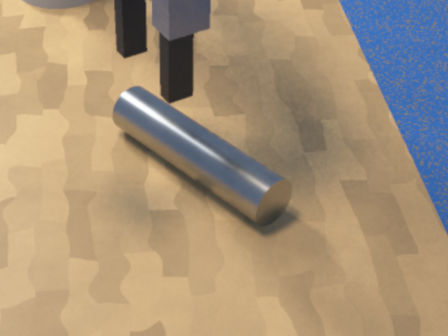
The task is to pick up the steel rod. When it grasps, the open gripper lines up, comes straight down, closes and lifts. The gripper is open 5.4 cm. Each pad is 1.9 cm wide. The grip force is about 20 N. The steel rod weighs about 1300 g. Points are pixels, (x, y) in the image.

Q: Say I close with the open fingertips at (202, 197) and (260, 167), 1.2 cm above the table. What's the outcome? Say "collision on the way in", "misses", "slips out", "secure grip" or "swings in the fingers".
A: swings in the fingers
